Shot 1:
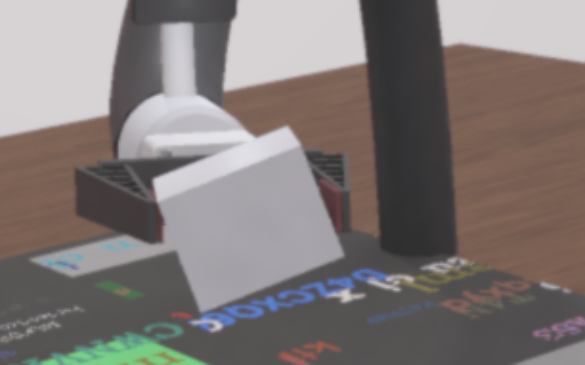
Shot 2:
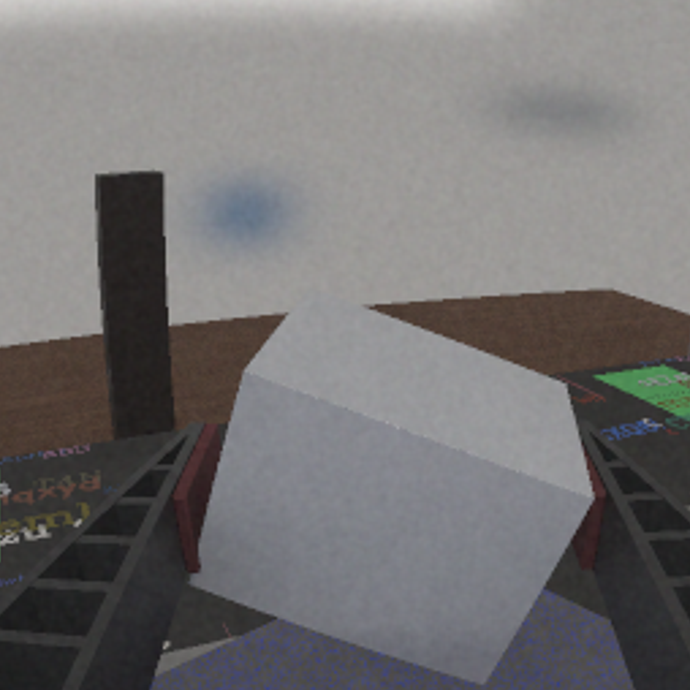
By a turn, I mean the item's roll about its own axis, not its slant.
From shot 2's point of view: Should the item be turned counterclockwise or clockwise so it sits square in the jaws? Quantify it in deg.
counterclockwise, 20°
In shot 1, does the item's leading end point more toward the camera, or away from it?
toward
